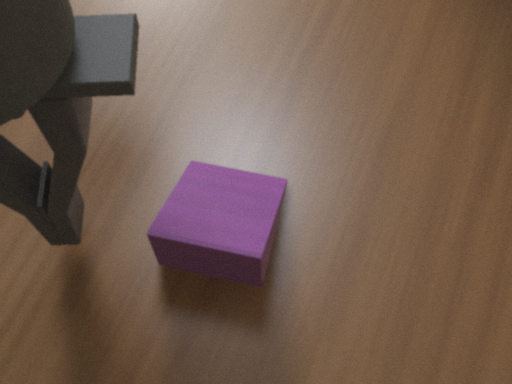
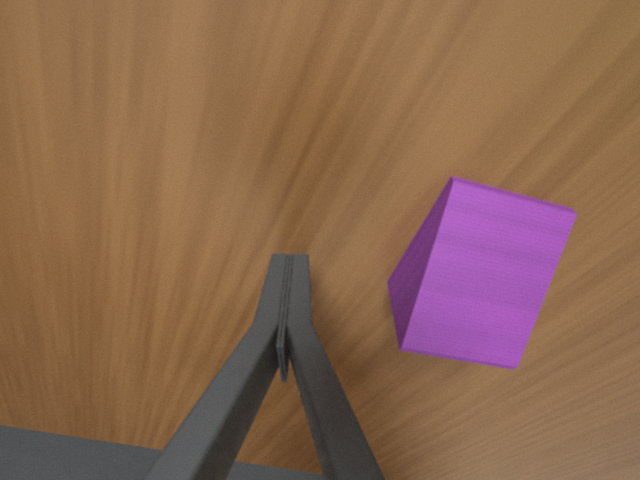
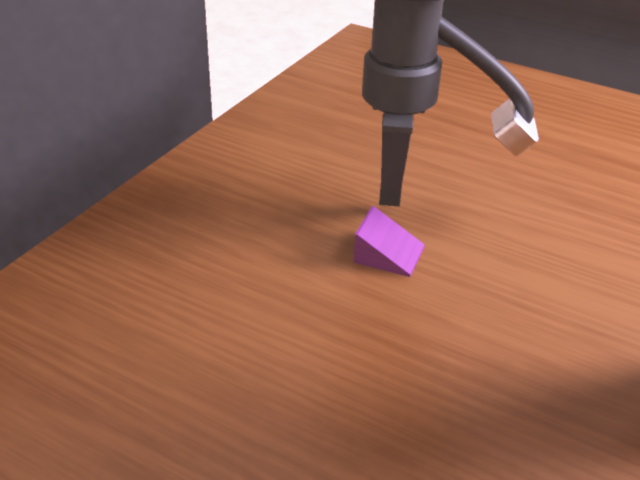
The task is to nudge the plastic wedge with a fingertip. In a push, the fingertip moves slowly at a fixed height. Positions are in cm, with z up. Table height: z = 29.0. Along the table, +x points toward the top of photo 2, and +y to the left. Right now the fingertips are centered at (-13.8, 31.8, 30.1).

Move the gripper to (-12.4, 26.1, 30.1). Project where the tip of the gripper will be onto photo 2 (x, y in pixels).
(472, 243)

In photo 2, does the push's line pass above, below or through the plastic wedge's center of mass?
Above it

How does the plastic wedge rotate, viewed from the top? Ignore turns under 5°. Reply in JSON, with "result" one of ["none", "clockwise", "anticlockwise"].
{"result": "clockwise"}

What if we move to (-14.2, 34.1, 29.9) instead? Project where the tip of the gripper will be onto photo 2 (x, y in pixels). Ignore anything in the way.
(227, 275)

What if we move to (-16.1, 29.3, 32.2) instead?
(364, 368)
